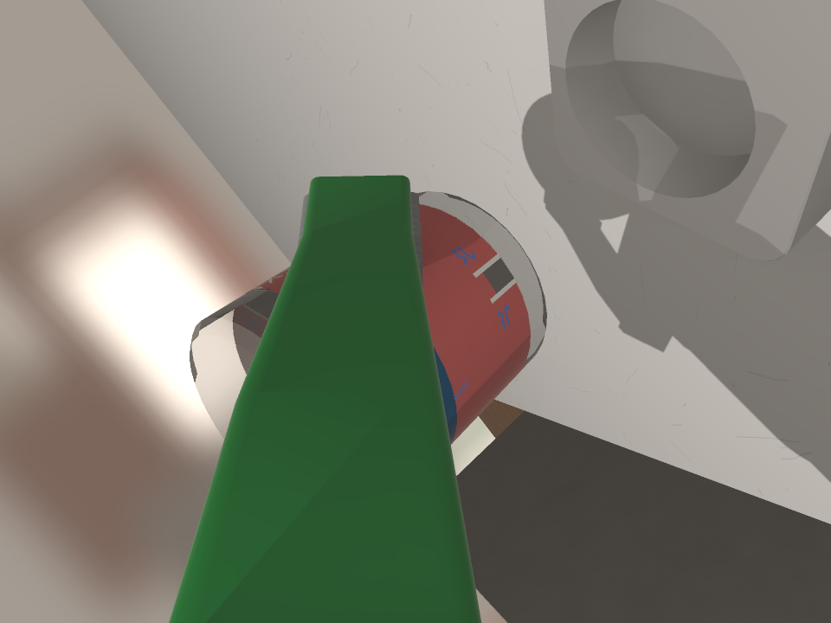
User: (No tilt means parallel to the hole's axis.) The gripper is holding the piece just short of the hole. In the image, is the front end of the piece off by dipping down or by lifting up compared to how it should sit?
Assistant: down
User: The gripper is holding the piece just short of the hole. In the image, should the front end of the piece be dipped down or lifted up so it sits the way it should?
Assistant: up
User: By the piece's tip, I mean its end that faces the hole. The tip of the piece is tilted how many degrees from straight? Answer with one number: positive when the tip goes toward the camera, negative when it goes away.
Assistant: -22.7°
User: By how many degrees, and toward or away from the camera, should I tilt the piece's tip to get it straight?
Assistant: 22.7 degrees, toward the camera.
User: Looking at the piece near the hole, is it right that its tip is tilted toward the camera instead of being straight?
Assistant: No
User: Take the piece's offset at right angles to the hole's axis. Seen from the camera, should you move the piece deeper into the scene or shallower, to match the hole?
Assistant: Shallower
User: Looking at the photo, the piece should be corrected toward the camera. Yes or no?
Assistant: Yes
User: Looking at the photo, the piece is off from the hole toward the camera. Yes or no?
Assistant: No
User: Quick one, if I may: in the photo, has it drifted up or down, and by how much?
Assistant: Down, 2.9 mm
